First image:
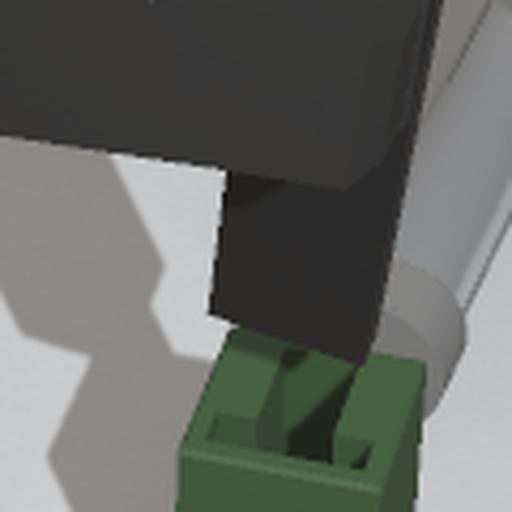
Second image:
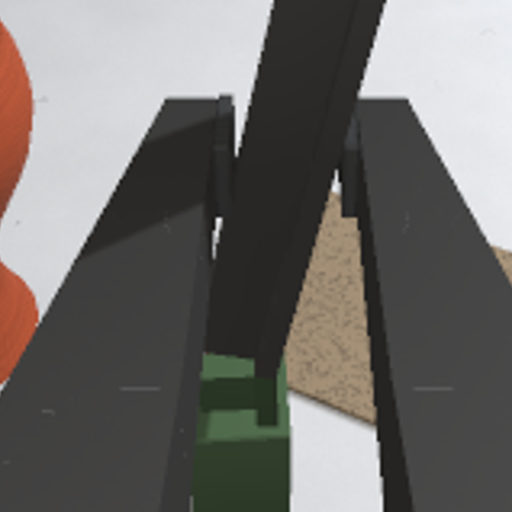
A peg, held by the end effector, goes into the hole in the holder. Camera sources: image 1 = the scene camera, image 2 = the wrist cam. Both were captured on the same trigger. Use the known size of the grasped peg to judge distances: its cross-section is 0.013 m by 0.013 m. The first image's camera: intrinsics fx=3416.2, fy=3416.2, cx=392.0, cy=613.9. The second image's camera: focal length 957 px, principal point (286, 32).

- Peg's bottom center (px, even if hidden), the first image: (310, 286)
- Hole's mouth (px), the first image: (304, 403)
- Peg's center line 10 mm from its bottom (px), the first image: (323, 208)
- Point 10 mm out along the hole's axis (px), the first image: (308, 309)
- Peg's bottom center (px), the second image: (235, 346)
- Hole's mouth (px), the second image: (237, 393)
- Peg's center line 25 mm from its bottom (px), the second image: (267, 225)
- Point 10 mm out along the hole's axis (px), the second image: (236, 356)
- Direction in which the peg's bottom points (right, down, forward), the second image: [-0.21, 0.88, 0.43]
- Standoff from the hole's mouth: 12.3 mm
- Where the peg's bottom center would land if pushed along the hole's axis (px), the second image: (237, 393)
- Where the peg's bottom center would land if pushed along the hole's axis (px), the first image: (305, 403)
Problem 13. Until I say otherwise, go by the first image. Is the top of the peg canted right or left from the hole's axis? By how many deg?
4° right
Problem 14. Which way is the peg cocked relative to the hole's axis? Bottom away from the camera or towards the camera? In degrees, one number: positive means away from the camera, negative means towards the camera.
14
